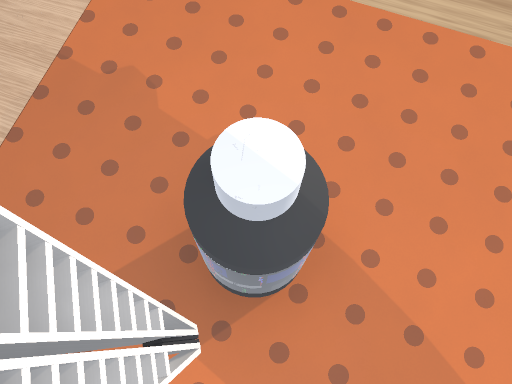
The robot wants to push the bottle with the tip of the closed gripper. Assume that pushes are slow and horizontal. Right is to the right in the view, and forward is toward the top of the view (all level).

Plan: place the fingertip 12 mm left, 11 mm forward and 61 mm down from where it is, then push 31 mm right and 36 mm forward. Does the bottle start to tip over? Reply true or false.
false
